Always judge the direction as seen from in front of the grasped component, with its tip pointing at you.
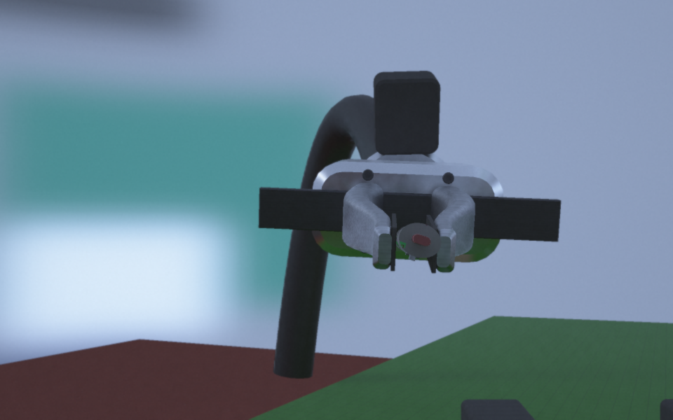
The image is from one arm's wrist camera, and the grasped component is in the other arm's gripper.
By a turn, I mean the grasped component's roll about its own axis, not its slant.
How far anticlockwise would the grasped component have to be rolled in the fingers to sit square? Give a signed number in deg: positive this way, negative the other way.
16
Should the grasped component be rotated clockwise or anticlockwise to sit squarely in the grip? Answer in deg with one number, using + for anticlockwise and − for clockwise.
16
